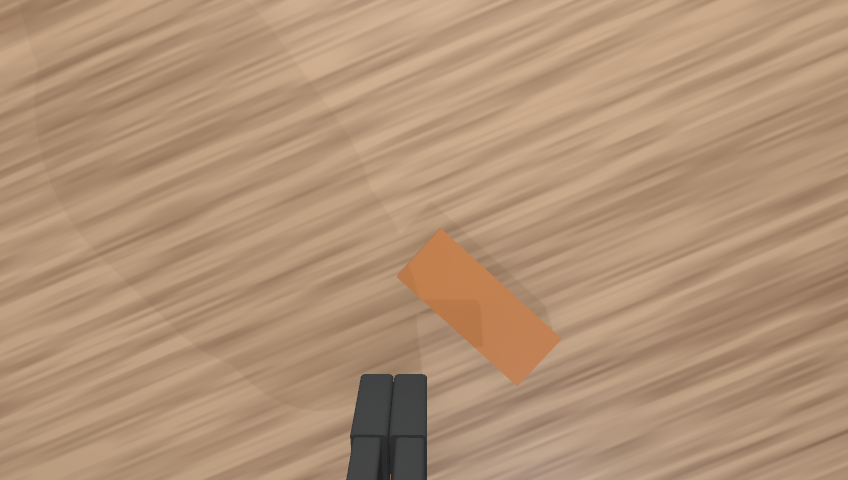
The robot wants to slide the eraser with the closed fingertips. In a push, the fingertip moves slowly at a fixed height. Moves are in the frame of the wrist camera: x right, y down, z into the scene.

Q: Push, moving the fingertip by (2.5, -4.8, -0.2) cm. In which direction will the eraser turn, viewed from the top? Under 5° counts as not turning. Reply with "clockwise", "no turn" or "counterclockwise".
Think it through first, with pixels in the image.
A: The push goes from (394, 397) to (473, 245).
In the image, it goes mostly up.
The center of mass is at (477, 304).
The push's line passes left of the center of mass.
Pushing up, left of the center of mass, turns it clockwise.
Answer: clockwise

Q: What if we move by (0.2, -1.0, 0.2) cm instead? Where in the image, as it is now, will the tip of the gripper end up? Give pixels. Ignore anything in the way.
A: (400, 363)

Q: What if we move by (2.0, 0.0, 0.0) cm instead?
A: (456, 399)
